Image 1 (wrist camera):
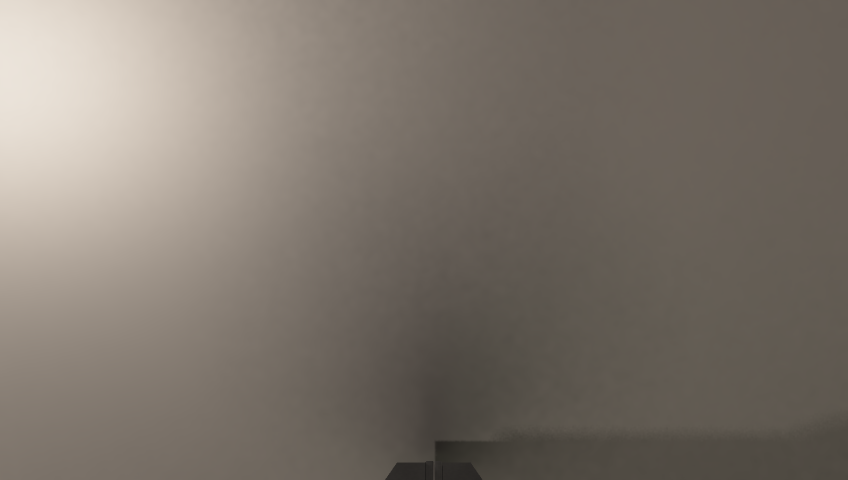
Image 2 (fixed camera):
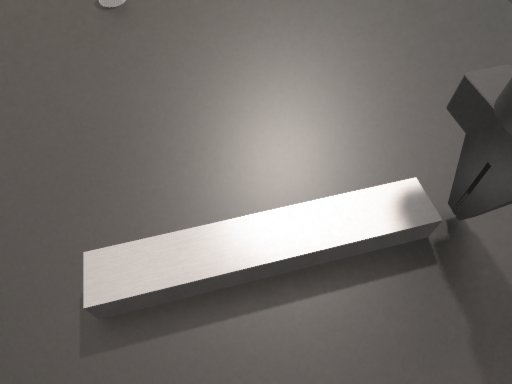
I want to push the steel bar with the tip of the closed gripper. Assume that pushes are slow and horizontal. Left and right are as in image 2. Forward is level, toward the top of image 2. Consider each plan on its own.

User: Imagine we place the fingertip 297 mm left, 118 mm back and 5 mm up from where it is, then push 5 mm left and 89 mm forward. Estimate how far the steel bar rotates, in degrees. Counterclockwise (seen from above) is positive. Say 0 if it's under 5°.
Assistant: -22

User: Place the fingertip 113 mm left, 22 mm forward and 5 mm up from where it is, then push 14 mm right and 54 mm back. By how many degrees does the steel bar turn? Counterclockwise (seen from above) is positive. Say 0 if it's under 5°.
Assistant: -19

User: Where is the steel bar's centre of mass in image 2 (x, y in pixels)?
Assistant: (267, 244)
